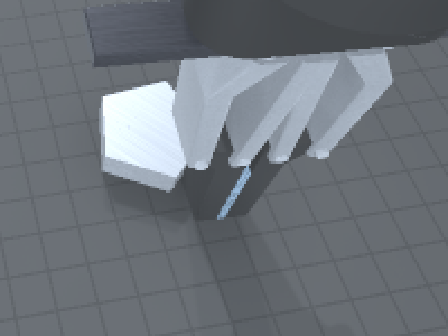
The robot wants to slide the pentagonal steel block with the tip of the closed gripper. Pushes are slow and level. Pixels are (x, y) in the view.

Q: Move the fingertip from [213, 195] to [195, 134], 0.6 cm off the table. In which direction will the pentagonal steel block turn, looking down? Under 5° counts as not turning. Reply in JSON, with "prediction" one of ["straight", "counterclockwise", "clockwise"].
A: {"prediction": "counterclockwise"}
